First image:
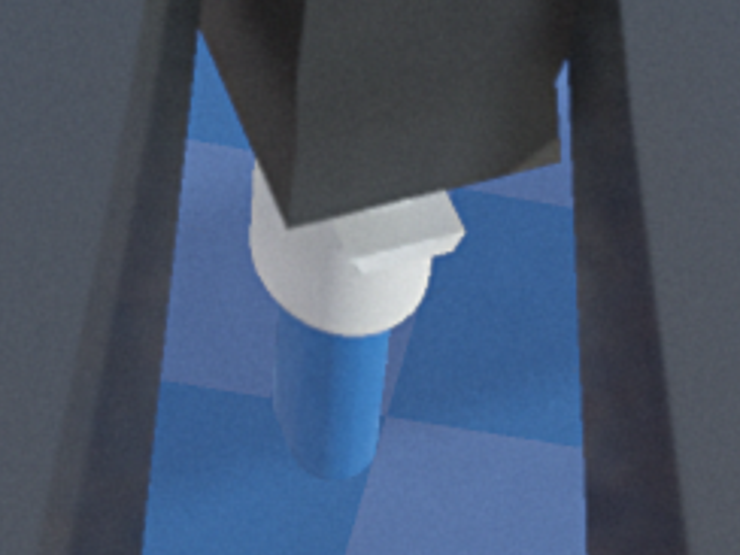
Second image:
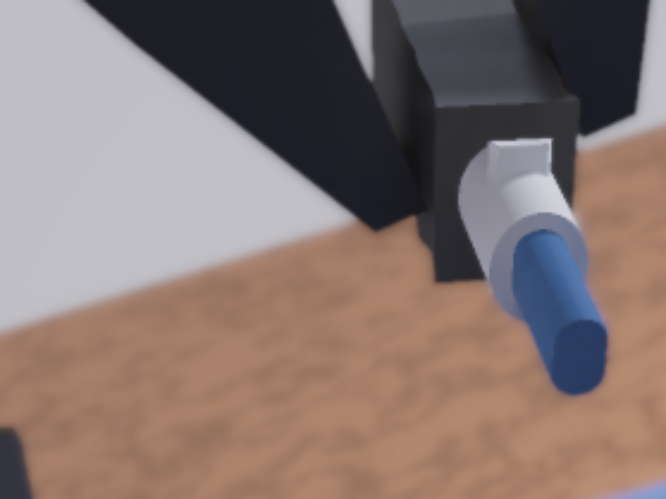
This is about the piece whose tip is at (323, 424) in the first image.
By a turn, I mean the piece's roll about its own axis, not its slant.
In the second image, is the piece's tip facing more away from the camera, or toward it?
Toward
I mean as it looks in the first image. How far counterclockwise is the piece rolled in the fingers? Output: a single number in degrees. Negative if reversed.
+22
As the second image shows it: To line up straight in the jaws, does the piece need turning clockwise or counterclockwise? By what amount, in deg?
Counterclockwise, 22°
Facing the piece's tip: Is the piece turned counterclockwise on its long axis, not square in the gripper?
No
